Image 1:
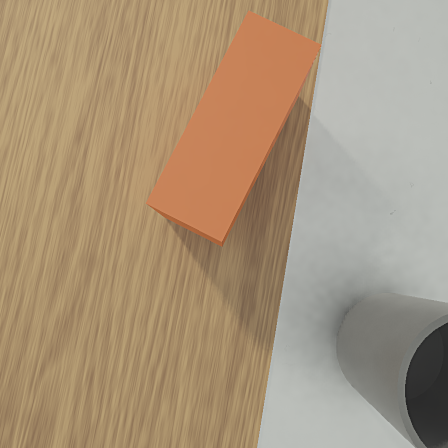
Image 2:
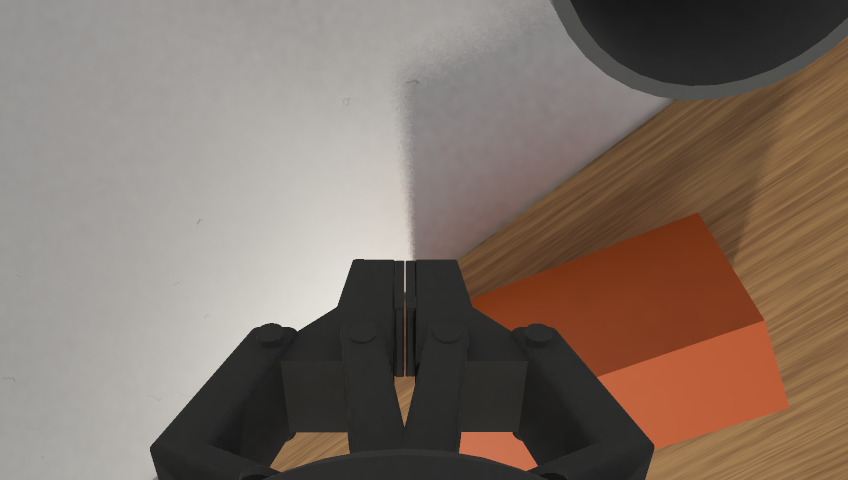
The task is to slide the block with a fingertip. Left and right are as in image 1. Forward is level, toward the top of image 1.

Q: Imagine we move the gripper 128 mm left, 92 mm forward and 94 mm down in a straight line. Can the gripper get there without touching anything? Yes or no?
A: No
